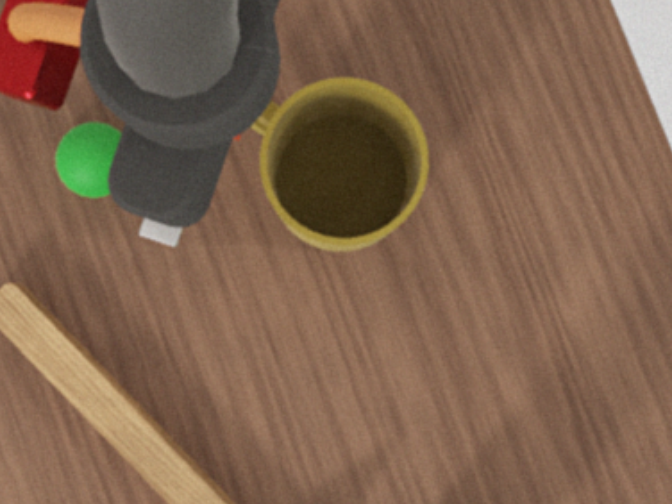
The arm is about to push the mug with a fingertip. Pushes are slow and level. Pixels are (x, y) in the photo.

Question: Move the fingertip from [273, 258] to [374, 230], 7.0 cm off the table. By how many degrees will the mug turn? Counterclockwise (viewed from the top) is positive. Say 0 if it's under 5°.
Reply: 35
